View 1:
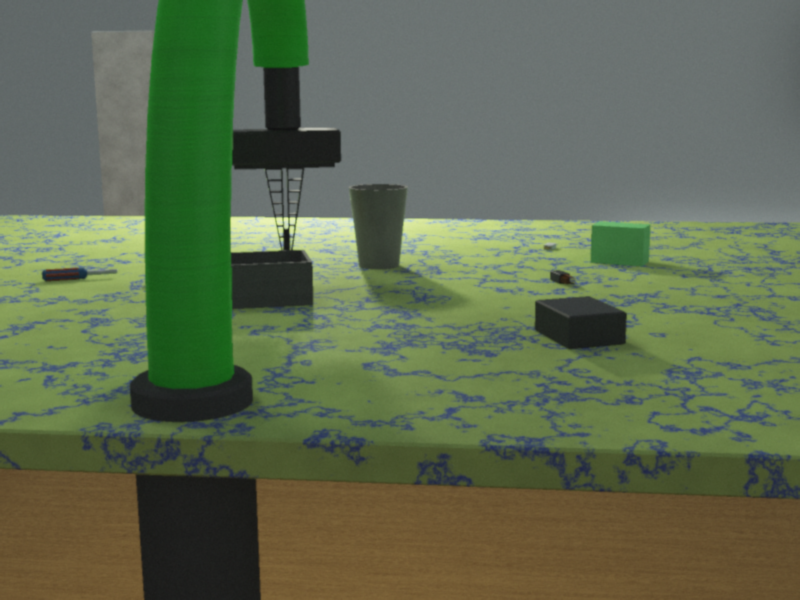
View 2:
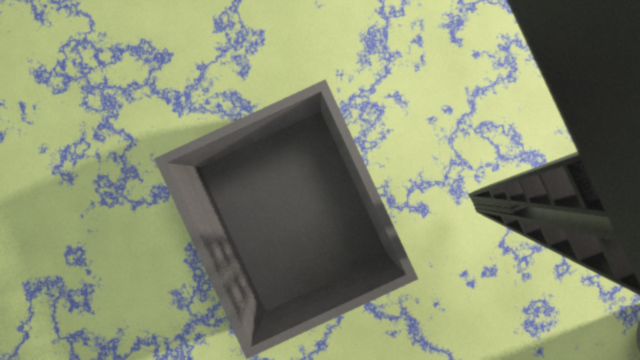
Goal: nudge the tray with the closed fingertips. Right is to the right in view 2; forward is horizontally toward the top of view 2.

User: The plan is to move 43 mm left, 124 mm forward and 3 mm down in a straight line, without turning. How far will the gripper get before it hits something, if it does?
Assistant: All the way
